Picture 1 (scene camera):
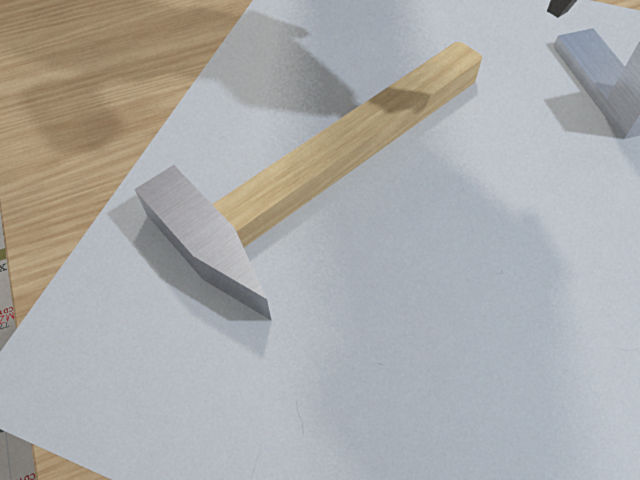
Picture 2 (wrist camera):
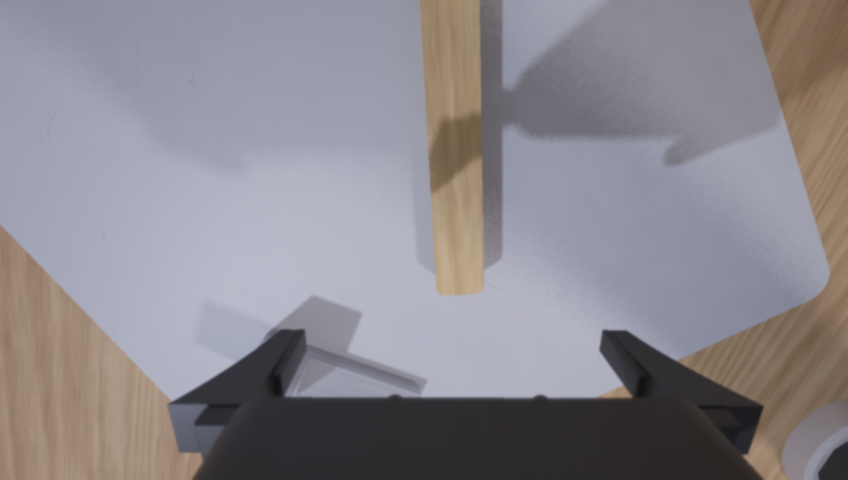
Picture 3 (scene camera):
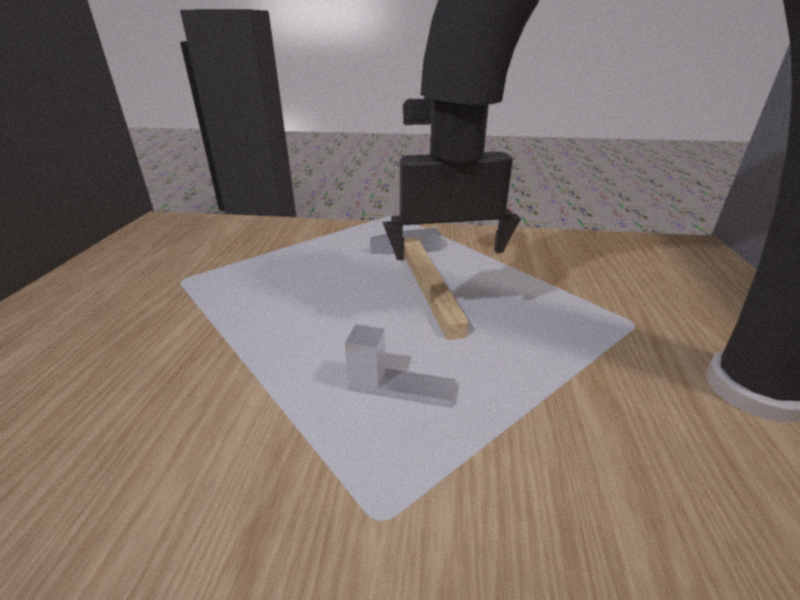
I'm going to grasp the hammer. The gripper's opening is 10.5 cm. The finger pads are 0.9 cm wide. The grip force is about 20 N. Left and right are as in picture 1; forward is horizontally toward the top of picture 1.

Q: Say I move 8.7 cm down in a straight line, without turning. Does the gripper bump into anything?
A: No
